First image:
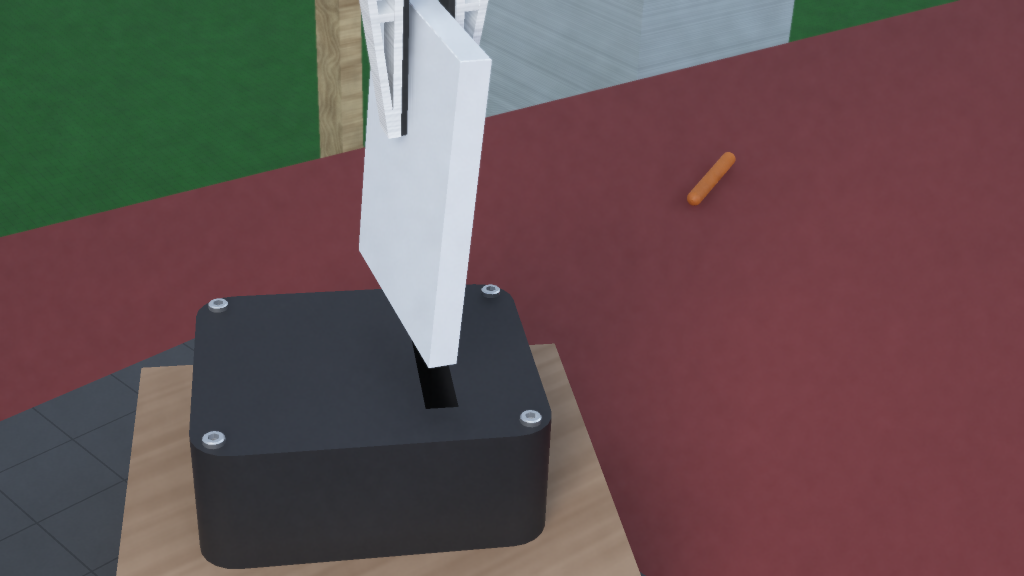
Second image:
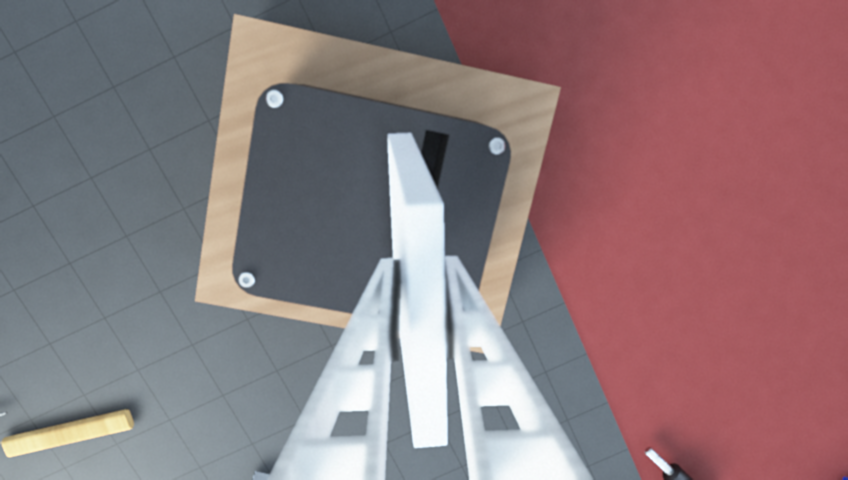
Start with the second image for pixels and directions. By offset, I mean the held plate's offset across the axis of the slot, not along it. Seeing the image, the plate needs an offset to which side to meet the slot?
The right
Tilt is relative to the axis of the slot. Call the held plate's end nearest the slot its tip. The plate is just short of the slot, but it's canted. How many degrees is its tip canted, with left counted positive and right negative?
+2.7°
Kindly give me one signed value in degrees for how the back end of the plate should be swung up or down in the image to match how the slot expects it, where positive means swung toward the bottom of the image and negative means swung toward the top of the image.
-5.6°
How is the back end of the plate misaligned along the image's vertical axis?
Tilted down
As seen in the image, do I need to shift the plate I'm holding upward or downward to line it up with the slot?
downward
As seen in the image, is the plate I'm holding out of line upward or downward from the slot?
upward
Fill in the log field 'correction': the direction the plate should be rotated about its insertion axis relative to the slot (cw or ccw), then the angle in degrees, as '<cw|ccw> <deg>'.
cw 14.0
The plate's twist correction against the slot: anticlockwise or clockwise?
The twist correction is clockwise.
